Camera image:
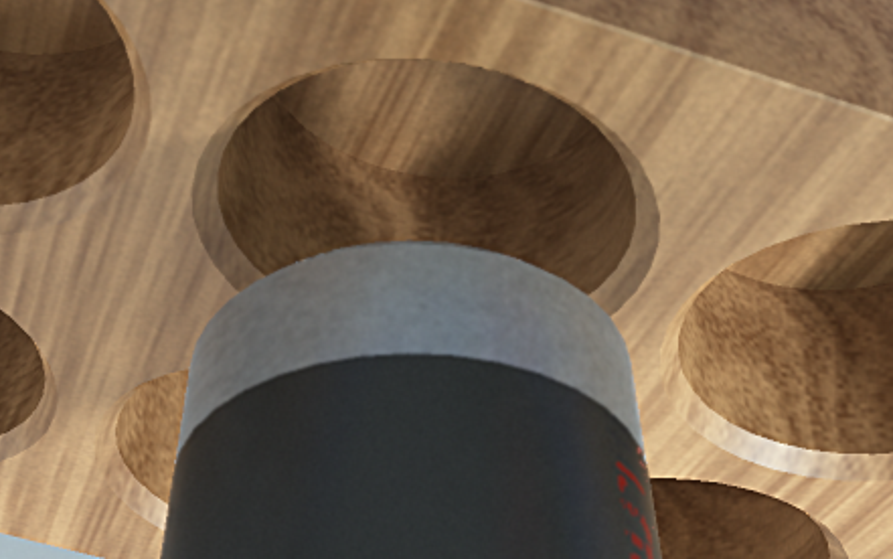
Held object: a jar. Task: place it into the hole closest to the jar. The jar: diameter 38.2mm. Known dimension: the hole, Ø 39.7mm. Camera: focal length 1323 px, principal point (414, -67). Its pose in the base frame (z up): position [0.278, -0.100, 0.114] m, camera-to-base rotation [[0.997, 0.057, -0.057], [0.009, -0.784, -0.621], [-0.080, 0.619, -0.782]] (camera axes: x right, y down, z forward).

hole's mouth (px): (423, 228)
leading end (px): (410, 366)
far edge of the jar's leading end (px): (401, 472)
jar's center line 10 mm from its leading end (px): (410, 472)
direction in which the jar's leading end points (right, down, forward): [0.00, -0.61, 0.79]
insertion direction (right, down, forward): [0.08, -0.62, 0.78]
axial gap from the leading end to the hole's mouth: 0.012 m
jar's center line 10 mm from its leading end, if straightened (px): (400, 473)
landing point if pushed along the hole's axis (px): (421, 254)

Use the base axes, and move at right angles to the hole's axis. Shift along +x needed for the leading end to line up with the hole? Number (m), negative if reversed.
0.000

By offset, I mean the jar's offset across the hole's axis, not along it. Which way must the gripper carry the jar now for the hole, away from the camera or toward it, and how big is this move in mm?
Toward the camera, 4 mm.

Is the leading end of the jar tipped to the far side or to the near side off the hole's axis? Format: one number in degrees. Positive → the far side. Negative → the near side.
1

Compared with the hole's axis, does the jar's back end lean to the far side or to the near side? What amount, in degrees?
near side, 1°

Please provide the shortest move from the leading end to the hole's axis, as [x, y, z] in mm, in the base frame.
[0.1, 3.9, 0.0]

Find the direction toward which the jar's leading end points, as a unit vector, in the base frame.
[-0.08, -0.01, -1.00]

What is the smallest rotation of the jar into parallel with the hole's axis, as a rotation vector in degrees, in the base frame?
[1, -5, 0]
